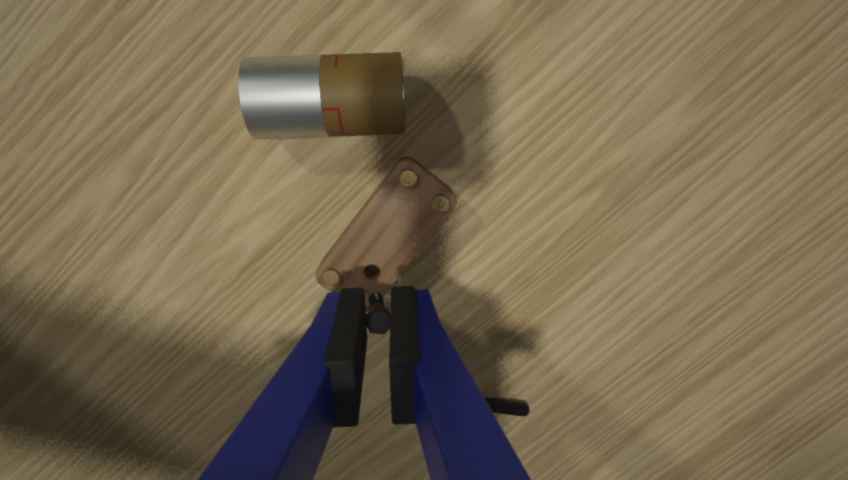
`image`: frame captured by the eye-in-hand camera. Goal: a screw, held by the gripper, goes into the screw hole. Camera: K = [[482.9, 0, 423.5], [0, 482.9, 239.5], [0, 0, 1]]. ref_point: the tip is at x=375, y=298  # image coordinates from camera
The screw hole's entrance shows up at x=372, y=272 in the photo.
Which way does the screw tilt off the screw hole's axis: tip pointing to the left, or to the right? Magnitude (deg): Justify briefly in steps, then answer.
Tip at x=375, y=298
20 mm back along its center line: x=379, y=322
If it were straight, that would be at x=372, y=323
The difference has a component of 6.4 px to the right
At about 3.28 px/mm, that's 6.4 / 3.28 = 2.0 mm
Its back end leans asin(2.0 / 20) = 6° that way, so its tip points to the left
So: left, 6°
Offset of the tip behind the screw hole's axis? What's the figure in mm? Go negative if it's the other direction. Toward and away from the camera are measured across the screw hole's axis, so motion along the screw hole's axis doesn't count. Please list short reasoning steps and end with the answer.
Tip at x=375, y=298, screw hole at x=372, y=272
Gap along the axis ≈ 11.3 mm
Pushed straight in, it lands at x=377, y=286
Its miss has a component of 13.0 px away from the viewer
Scale that way ≈ 2.57 px/mm
Offset = 13.0 / 2.57 = 5.1 mm
So: 5.1
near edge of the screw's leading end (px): x=376, y=291
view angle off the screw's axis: 22°
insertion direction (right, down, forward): [-0.05, -0.27, 0.96]
